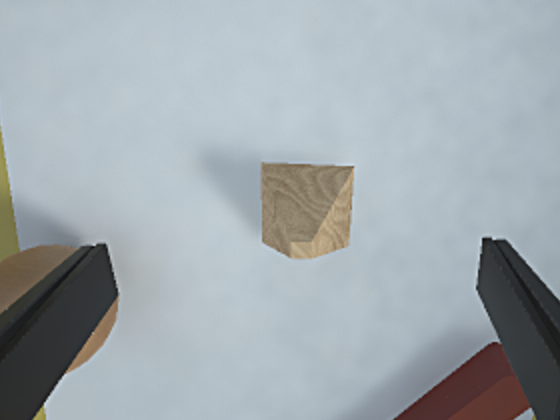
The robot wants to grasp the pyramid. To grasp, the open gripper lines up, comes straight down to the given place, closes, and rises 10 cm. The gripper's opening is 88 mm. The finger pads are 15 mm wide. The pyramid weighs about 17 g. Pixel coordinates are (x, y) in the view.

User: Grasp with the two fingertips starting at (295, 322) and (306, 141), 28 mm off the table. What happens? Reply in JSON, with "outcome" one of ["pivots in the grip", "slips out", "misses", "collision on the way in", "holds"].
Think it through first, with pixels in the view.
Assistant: Way in: clear.
The fingers overlap it by 10 mm from their tips.
Width at the pads: 16 mm
Once gripped, the pads press on it about 25° from head-on.
Weight: about 17 g
Center of mass: (305, 217), 1 mm horizontally from the middle of where it's gripped
The pads can hold that.
Answer: {"outcome": "holds"}
